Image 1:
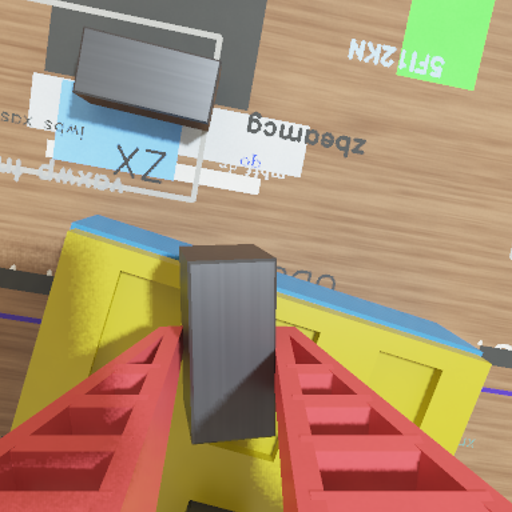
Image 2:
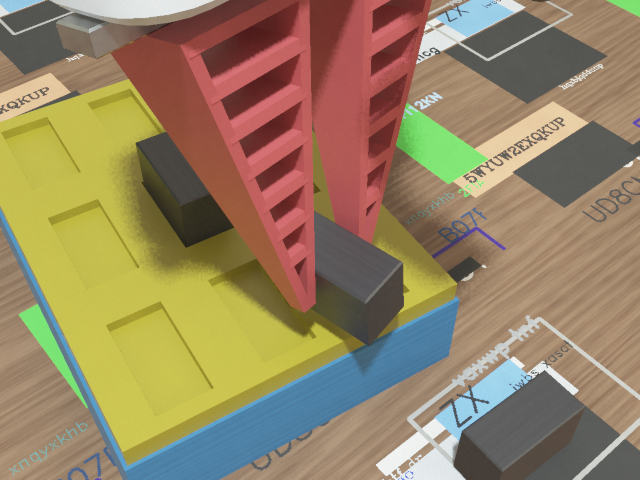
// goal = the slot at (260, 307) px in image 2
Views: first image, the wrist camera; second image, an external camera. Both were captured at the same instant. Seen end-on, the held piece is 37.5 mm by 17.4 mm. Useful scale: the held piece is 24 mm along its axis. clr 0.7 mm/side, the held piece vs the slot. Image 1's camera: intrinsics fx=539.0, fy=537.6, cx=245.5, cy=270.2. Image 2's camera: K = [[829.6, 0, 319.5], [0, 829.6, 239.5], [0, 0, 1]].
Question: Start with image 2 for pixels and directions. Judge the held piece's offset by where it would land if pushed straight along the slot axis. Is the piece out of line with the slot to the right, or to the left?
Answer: right
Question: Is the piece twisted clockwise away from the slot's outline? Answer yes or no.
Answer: No
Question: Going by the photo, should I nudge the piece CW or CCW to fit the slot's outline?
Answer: Nudge it 19° CW.
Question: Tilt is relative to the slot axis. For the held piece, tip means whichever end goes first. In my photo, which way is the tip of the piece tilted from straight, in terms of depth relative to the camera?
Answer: Away from the camera
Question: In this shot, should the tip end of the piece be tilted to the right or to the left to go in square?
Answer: It should be tilted to the left.
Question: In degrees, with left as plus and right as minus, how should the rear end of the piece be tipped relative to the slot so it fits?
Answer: -5°
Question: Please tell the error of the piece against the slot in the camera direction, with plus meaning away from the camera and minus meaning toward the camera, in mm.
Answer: -5.6 mm
